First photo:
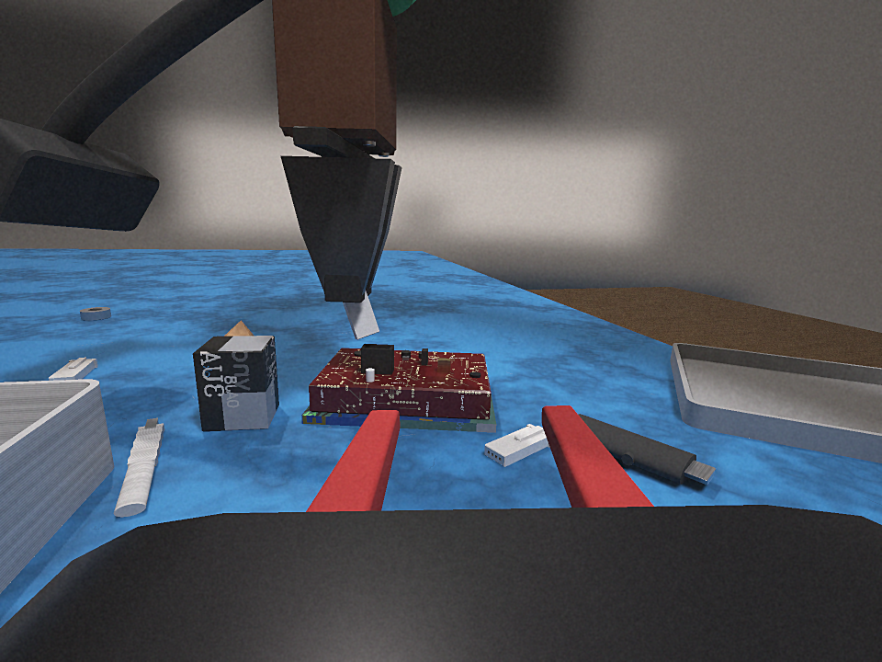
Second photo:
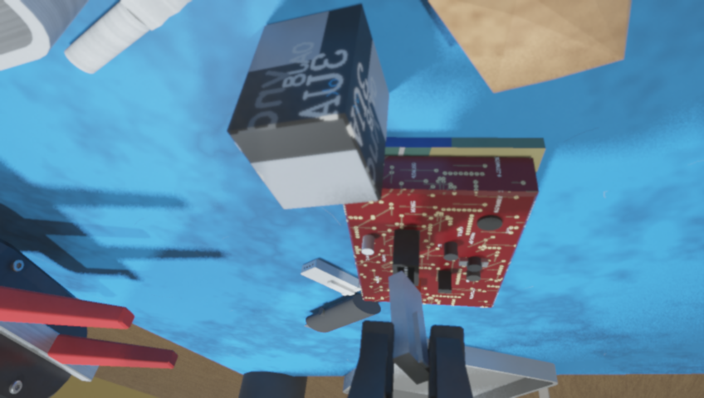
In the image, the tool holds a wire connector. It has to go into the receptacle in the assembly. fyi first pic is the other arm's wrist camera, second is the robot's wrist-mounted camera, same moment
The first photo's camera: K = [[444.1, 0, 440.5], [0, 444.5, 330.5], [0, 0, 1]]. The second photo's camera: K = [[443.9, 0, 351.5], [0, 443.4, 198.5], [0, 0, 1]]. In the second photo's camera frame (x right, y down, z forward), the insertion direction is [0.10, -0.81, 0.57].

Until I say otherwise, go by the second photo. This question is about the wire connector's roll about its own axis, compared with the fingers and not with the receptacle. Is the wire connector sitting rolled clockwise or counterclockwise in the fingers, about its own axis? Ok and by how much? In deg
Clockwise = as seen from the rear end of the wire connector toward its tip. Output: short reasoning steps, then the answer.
Across its tip, its midline runs from (398, 287) to (411, 281)
Square in the fingers, that would run from (397, 284) to (412, 284)
So it's rolled about 31° counterclockwise
Answer: Counterclockwise, 31 degrees

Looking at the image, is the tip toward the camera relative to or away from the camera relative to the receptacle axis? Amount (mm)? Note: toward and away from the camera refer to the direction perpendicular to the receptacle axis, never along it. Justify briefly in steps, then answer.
The second photo: tip at (404, 284), receptacle at (405, 275)
The first photo: tip at (367, 335), receptacle at (377, 346)
Let g be the gap along the axis, d the offset away from the second photo's camera, and s the offset to the right in the second photo
s ≈ -0.2 mm
In the second photo it looks 2.6 mm out along the axis: 0.9 g + 0.43 d = 2.6
In the first photo it looks -4.6 mm across the axis (right is positive): 0.98 d + 0.2 s = -4.6
Solving: g = 5.1 mm, d = -4.7 mm
Answer: Toward, 4.7 mm

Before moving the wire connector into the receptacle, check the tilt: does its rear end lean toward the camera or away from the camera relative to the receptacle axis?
Toward

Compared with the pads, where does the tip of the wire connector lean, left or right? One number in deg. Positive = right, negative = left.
-6

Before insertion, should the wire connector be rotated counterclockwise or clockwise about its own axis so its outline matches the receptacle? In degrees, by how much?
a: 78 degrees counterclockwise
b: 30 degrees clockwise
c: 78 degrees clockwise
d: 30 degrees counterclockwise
b

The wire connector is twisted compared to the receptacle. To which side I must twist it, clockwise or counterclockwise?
Clockwise

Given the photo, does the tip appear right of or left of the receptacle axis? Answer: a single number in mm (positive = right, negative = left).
-0.2
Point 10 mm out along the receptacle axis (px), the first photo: (377, 326)
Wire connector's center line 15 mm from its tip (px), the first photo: (357, 305)
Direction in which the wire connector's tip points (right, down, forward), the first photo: [0.30, 0.94, 0.13]
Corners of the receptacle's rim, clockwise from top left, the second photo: (396, 266), (414, 267), (414, 284), (397, 283)
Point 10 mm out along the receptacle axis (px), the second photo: (404, 306)
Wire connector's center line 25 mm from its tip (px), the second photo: (411, 358)
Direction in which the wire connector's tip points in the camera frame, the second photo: [0.03, -0.57, 0.82]
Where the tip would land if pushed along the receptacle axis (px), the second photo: (405, 268)
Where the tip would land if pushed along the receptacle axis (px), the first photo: (367, 346)
